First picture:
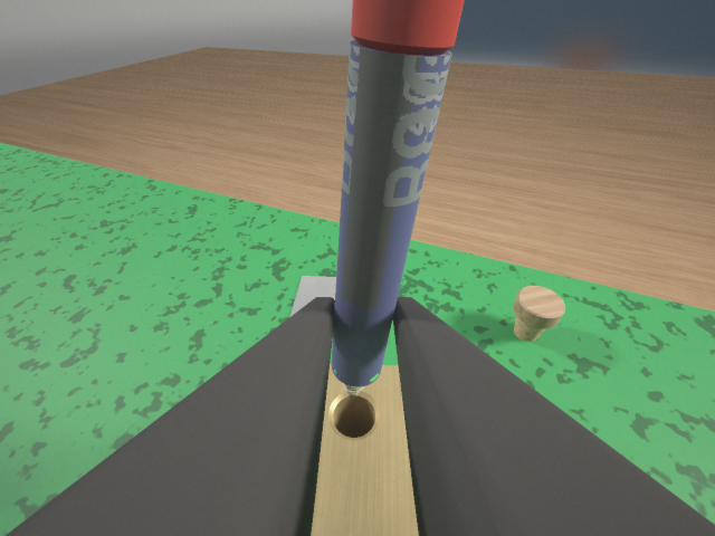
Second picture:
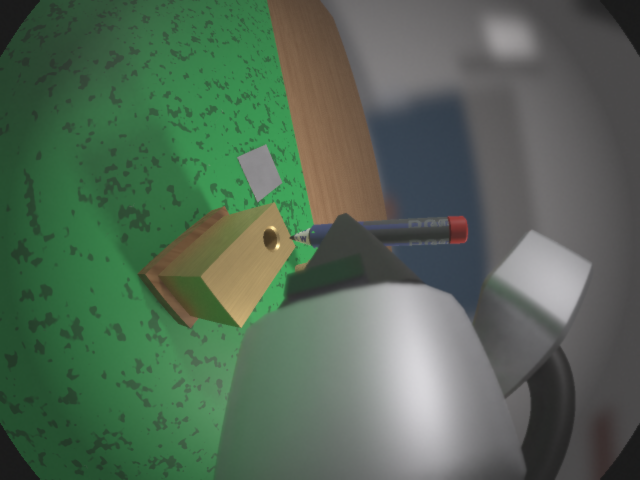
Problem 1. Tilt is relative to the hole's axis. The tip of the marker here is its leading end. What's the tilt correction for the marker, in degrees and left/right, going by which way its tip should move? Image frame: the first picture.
6° right

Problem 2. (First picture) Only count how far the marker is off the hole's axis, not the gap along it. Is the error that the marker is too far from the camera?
No

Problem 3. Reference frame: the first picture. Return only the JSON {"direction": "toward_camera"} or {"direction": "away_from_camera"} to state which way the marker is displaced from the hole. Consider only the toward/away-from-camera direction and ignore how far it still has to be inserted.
{"direction": "toward_camera"}
